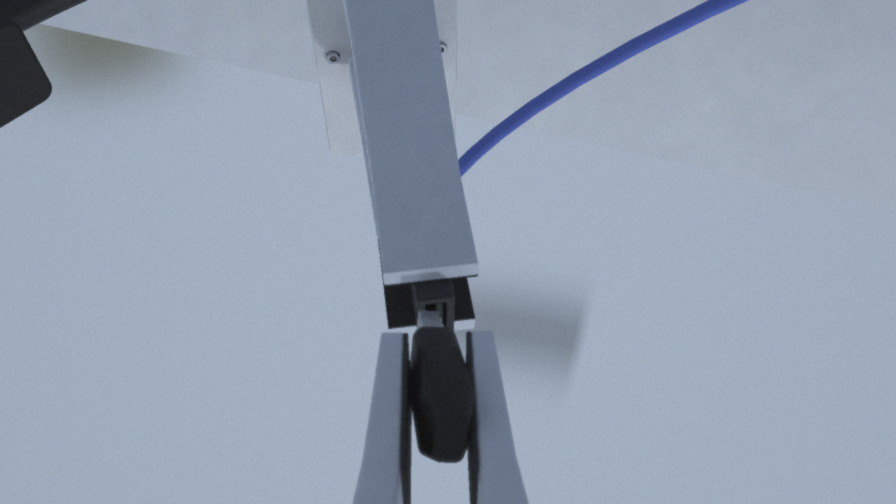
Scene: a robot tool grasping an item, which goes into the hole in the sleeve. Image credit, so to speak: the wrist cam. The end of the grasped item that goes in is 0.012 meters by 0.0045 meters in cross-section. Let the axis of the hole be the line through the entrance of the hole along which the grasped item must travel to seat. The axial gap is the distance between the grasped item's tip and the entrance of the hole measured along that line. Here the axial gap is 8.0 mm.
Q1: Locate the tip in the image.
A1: (426,336)
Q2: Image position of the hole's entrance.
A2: (436,318)
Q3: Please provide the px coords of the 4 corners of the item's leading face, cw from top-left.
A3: (418,309), (439,311), (433,362), (413,361)
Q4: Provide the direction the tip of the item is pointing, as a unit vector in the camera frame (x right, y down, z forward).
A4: [-0.12, -0.29, 0.95]
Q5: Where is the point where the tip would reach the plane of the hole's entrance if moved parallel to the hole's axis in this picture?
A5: (421,305)
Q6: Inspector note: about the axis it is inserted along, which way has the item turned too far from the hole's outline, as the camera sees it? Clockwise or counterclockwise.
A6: clockwise
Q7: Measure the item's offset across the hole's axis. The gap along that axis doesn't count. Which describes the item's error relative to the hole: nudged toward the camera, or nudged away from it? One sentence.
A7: It's nudged toward the camera.
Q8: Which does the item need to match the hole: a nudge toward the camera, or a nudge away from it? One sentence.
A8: It needs a nudge away from the camera.
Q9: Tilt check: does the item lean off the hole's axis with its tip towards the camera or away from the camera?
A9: away
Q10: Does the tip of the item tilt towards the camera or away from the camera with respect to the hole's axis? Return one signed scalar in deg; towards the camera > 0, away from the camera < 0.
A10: -34
